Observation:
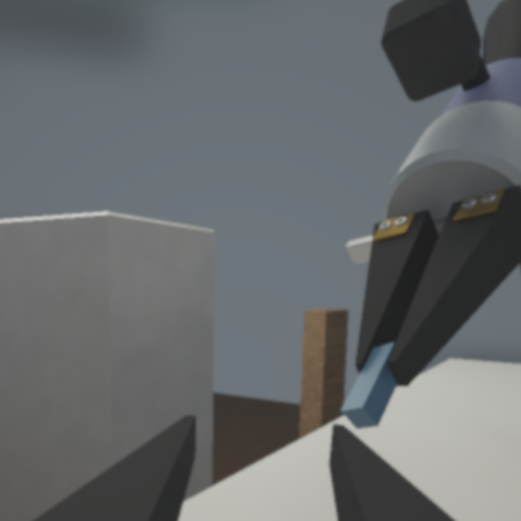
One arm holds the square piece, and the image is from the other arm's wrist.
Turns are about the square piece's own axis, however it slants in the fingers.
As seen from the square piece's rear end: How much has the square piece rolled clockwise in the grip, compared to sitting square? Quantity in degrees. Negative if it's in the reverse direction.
11

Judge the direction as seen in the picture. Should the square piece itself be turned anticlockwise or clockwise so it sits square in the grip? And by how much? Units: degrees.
11° clockwise

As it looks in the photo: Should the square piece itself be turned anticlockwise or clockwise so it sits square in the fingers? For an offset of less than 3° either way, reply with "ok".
Clockwise
